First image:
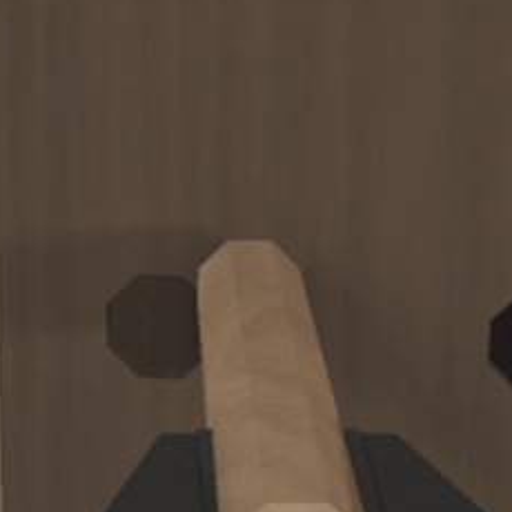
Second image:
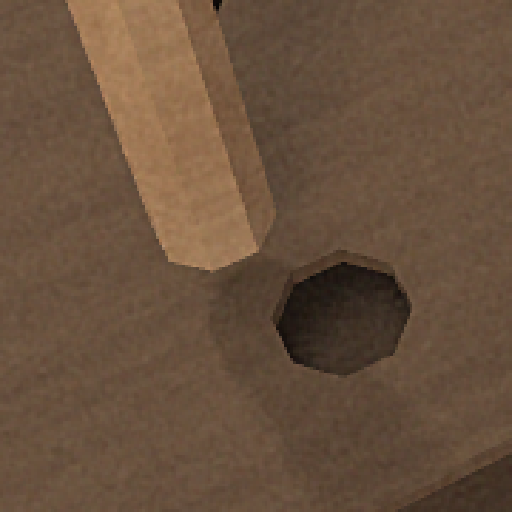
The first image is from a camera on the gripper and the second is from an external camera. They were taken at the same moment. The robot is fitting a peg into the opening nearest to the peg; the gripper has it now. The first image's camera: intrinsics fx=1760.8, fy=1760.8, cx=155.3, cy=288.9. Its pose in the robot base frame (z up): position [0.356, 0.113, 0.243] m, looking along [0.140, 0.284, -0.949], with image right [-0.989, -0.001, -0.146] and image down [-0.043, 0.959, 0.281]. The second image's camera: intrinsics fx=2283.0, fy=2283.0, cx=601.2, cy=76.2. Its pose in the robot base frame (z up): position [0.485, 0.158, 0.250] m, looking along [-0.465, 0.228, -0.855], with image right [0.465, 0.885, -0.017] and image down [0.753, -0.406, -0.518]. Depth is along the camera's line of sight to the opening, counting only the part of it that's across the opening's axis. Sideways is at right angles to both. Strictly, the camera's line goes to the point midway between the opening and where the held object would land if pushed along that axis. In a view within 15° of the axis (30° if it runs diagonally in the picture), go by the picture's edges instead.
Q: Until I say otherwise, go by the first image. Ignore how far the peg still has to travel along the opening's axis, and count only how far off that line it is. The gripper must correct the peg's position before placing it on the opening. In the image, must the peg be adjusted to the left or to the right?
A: To the left
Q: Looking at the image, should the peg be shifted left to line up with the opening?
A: Yes
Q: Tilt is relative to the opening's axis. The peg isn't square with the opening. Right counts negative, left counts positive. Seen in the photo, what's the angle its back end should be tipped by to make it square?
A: 8°
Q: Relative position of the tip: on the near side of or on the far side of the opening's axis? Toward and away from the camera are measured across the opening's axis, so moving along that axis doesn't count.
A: Near side
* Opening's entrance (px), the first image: [160, 327]
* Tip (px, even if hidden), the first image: [248, 286]
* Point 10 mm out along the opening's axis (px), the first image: [148, 353]
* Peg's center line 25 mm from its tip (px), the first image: [260, 362]
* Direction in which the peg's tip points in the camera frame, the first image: [0.00, -0.30, 0.95]
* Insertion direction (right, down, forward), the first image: [0.15, -0.28, 0.95]
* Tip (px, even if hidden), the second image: [215, 223]
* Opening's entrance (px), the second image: [342, 312]
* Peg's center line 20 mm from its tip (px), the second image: [172, 96]
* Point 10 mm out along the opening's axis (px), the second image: [330, 267]
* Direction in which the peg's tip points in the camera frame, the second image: [0.07, 0.63, 0.77]
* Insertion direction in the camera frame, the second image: [0.02, 0.52, 0.86]
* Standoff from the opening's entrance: 7 mm
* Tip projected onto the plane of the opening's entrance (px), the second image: [227, 256]
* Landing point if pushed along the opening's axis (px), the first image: [254, 269]
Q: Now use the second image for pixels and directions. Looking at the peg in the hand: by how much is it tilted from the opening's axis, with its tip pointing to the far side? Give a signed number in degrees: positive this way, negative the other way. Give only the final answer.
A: -8
